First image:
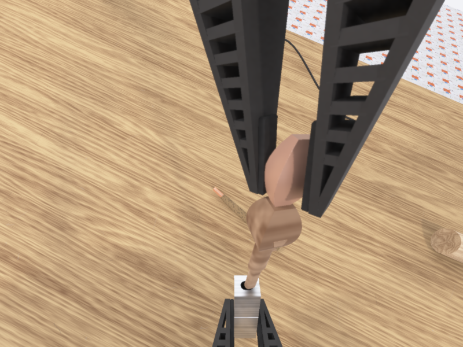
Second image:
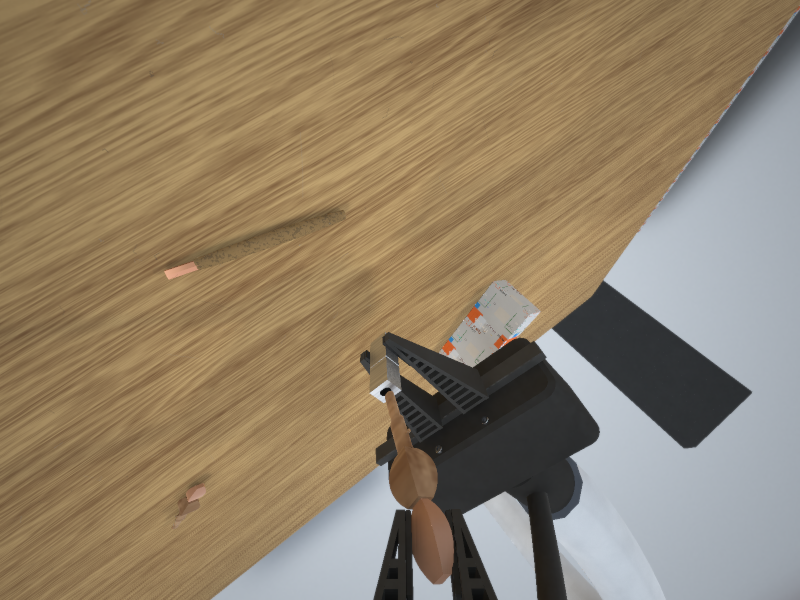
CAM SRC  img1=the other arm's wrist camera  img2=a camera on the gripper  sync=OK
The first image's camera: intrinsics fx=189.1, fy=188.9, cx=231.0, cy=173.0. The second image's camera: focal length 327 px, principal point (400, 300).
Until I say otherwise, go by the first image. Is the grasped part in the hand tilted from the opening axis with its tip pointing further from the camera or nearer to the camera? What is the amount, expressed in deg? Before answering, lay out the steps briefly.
Tip at (250, 284)
50 mm back along its center line: (279, 204)
If it were straight, that would be at (256, 192)
The difference has a component of 8.4 px nearer to the camera
At about 1.82 px/mm, that's 8.4 / 1.82 = 4.6 mm
Its rear end leans asin(4.6 / 50) = 5° that way, so its tip points further from the camera
So: Further, 5 degrees
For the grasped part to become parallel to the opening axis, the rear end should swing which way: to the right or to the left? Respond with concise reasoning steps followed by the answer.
Tip at (250, 284)
50 mm back along its center line: (279, 204)
If it were straight, that would be at (256, 192)
The difference has a component of 22.4 px to the right
At about 3.2 px/mm, that's 22.4 / 3.2 = 7.0 mm
Its rear end leans asin(7.0 / 50) = 8° that way, so its tip points to the left
So: Left
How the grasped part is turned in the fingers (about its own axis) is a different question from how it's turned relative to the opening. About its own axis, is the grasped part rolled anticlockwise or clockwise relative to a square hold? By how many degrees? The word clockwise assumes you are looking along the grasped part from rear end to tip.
Clockwise, 31 degrees
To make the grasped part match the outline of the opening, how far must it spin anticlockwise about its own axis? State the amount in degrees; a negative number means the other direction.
-18
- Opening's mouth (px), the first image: (246, 285)
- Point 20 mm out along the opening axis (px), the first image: (248, 256)
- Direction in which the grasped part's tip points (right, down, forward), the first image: [-0.12, 0.82, 0.56]
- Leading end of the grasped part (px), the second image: (389, 394)
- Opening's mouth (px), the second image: (385, 391)
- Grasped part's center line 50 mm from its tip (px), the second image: (419, 500)
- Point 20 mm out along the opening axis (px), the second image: (387, 426)
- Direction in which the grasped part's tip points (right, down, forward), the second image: [-0.24, -0.47, 0.85]
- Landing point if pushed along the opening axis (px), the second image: (388, 391)
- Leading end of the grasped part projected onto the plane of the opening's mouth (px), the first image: (249, 287)
